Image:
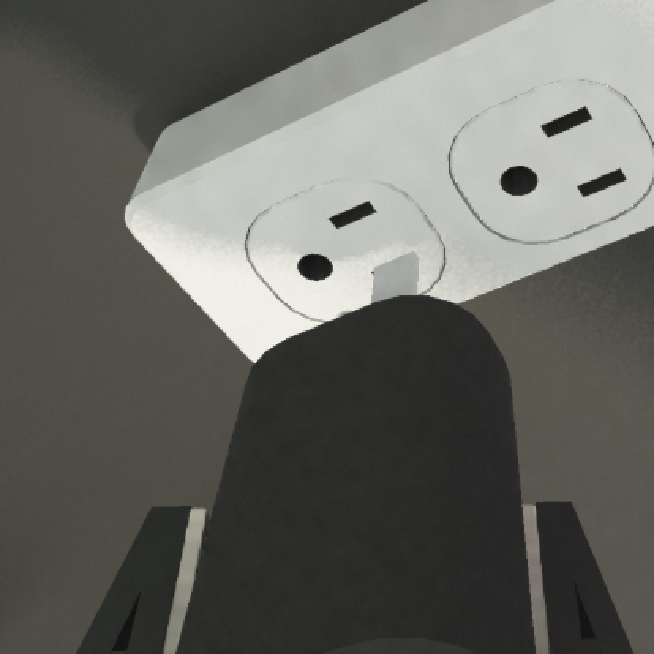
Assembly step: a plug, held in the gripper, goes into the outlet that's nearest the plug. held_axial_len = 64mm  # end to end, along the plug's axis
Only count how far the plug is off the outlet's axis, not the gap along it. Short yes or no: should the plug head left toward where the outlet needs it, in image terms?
Yes
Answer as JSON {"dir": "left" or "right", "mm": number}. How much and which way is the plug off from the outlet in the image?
{"dir": "right", "mm": 7}
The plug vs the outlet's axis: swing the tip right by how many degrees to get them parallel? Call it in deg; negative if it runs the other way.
0
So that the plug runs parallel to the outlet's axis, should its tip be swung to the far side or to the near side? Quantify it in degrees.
near side, 7°
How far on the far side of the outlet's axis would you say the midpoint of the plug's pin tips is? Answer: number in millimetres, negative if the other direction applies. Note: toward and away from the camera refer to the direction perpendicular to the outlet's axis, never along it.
-4
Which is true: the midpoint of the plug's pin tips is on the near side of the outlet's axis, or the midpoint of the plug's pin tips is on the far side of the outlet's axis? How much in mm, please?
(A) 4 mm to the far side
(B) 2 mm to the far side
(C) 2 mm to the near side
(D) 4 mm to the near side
D
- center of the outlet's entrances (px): (346, 254)
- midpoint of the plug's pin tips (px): (385, 306)
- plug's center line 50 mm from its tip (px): (359, 622)
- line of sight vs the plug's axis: 38°
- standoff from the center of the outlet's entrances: 15 mm
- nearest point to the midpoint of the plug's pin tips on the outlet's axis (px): (335, 321)
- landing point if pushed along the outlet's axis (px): (391, 240)
